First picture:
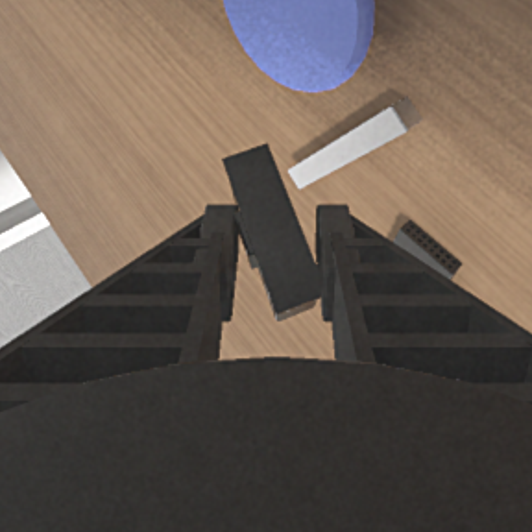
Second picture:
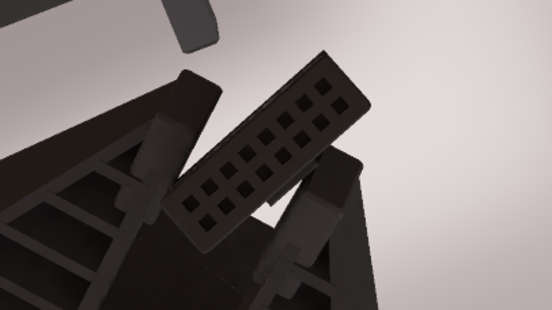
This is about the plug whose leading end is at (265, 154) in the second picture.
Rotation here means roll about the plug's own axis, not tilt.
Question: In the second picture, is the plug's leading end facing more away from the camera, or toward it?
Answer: toward

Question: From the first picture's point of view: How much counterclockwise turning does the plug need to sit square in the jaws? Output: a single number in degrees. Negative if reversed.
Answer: -21

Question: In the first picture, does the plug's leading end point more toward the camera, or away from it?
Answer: away

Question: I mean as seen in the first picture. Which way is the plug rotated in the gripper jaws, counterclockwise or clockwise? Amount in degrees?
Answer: 21° counterclockwise

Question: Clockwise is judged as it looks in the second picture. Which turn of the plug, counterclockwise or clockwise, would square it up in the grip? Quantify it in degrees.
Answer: 21° counterclockwise
